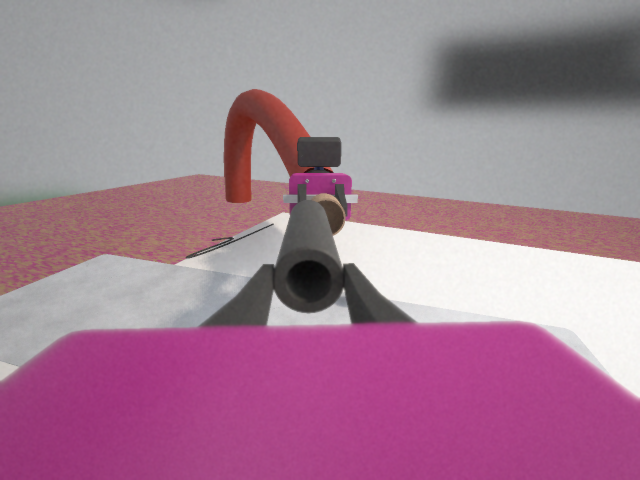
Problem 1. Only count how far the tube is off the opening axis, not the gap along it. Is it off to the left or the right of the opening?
left
